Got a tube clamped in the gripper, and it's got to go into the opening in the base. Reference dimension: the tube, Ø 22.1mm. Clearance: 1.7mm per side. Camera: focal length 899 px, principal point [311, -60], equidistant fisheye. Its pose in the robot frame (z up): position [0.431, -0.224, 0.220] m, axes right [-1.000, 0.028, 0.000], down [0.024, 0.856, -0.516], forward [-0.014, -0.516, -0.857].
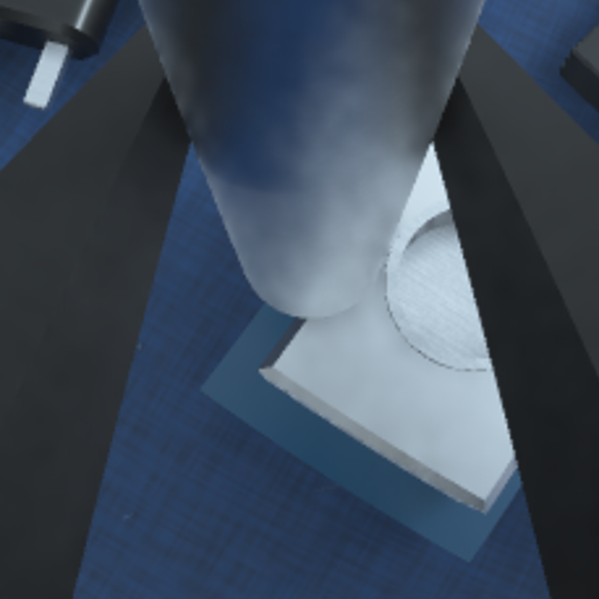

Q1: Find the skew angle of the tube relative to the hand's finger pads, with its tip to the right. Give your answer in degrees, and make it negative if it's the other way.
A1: 0

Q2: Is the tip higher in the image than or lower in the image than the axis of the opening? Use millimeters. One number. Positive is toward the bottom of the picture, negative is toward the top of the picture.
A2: -5.2

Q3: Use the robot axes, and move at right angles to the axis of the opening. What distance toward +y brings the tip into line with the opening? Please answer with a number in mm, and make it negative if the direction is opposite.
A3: +5.9

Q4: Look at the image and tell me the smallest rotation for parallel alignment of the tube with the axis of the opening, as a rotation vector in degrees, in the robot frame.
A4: [0, 0, 0]

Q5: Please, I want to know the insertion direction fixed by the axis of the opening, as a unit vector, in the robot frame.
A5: [0.00, 0.00, -1.00]

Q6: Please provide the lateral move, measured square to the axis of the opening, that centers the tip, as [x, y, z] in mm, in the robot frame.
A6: [-26.0, 5.9, 0.0]

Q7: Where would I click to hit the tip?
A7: [311, 249]

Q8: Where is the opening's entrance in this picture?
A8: [476, 280]

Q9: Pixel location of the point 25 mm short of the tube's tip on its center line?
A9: [311, 211]

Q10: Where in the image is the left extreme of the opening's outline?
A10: [397, 283]

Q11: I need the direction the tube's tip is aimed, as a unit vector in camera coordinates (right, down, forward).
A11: [0.00, 0.52, 0.86]

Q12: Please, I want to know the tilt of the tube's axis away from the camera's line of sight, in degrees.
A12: 11

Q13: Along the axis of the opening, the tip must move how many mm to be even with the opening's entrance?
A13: Unclear from nearly end-on: probably 0 to 10 mm. A look from the side would help.

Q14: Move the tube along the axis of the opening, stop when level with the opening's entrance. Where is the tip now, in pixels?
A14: [311, 252]

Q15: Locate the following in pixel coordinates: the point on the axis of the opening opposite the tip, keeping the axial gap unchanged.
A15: [480, 277]
